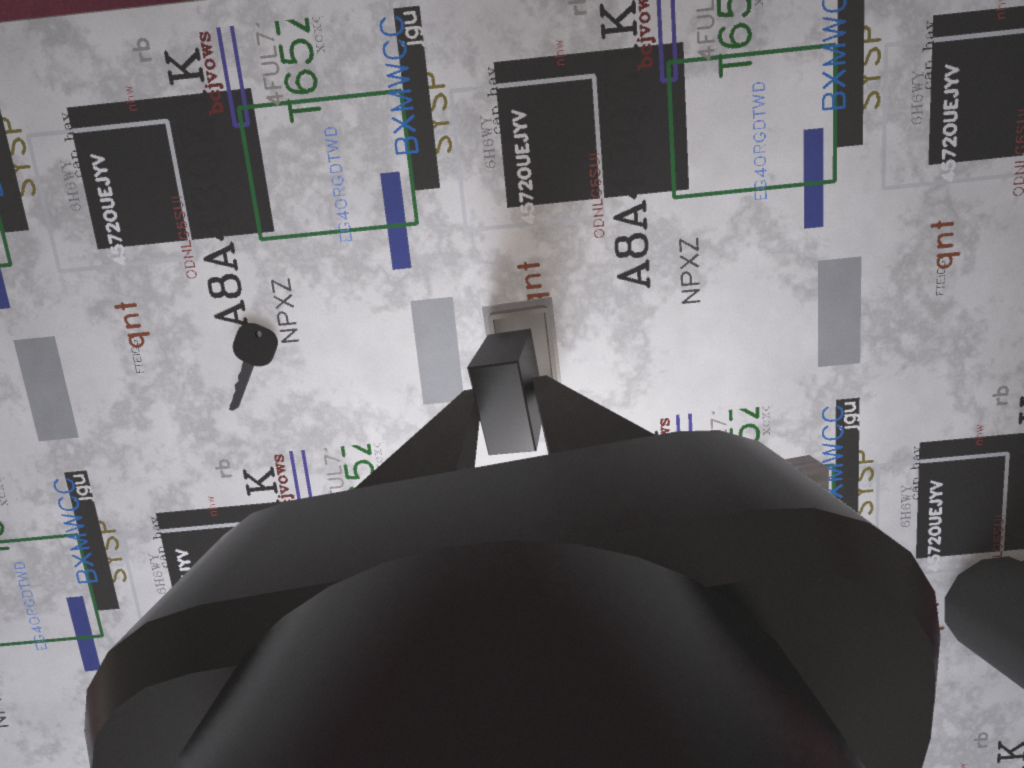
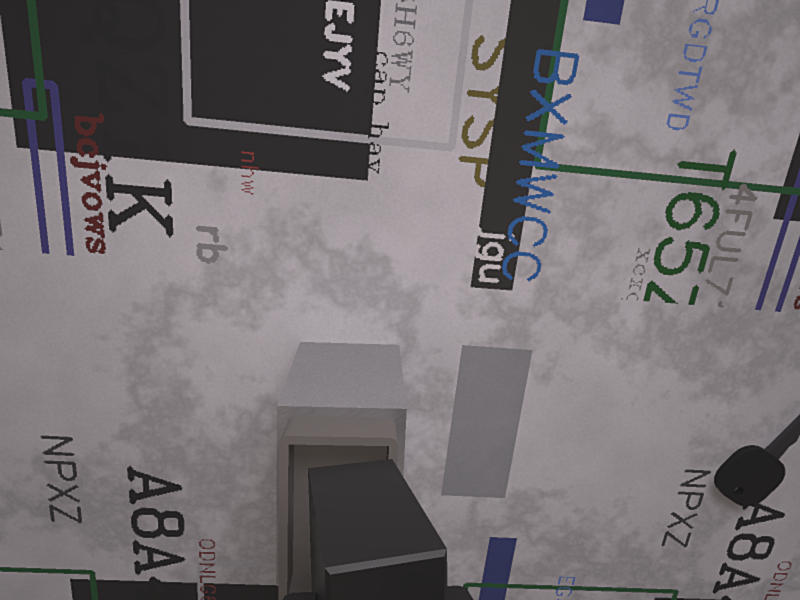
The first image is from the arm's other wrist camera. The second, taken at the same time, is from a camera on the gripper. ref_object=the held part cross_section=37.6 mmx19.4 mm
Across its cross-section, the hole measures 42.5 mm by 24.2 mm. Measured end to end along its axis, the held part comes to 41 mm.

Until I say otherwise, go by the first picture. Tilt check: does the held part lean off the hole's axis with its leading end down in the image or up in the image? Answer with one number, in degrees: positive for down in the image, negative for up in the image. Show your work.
Leading end at (517, 370)
30 mm back along its center line: (507, 398)
If it were straight, that would be at (519, 389)
The difference has a component of 9.8 px down in the image
At about 2.43 px/mm, that's 9.8 / 2.43 = 4.0 mm
Its back end leans asin(4.0 / 30) = 8° that way, so its leading end points up in the image
So: -8

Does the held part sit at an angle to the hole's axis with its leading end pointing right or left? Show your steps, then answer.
Leading end at (517, 370)
30 mm back along its center line: (507, 398)
If it were straight, that would be at (519, 389)
The difference has a component of 12.4 px left
At about 2.55 px/mm, that's 12.4 / 2.55 = 4.9 mm
Its back end leans asin(4.9 / 30) = 9° that way, so its leading end points right
So: Right

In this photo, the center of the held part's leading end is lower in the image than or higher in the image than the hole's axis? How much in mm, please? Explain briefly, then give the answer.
Leading end at (517, 370), hole at (524, 361)
Gap along the axis ≈ 8.9 mm
Pushed straight in, it lands at (516, 365)
Its miss has a component of 4.9 px down in the image
Scale that way ≈ 2.07 px/mm
Offset = 4.9 / 2.07 = 2.4 mm
So: Lower, 2.4 mm

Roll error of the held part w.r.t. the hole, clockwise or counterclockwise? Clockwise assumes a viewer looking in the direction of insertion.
Counterclockwise
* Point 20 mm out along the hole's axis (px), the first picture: (527, 371)
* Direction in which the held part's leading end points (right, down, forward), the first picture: [0.15, -0.40, 0.91]
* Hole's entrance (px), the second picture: (336, 525)
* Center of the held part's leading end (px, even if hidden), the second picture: (352, 541)
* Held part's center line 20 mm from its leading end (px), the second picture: (367, 593)
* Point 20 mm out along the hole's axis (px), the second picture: (330, 581)
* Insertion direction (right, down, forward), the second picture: [-0.06, -0.18, 0.98]
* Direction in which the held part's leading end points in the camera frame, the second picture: [-0.24, -0.07, 0.97]
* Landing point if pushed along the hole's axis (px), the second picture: (353, 518)

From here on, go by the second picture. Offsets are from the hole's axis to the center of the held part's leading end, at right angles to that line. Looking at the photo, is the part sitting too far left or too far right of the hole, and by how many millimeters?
Too far right, 4.0 mm

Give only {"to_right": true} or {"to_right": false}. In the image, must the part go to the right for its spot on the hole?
{"to_right": false}
